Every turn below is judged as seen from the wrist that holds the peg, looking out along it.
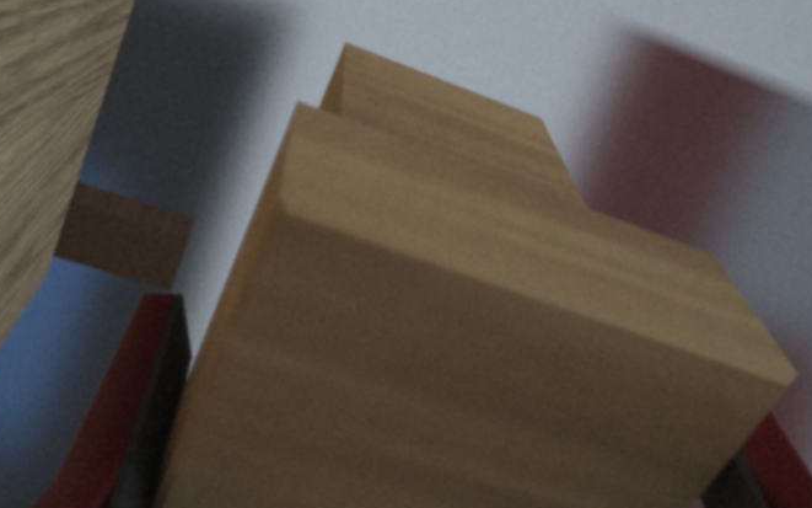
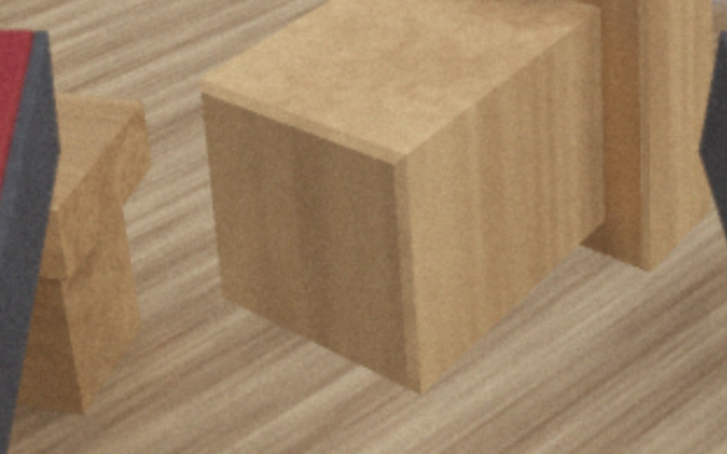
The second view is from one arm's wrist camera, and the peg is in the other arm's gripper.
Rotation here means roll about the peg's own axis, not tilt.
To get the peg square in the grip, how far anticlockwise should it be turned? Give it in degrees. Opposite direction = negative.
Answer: 22

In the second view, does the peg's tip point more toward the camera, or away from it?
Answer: toward

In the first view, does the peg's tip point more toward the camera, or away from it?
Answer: away

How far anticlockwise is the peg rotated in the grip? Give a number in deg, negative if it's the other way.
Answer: -22
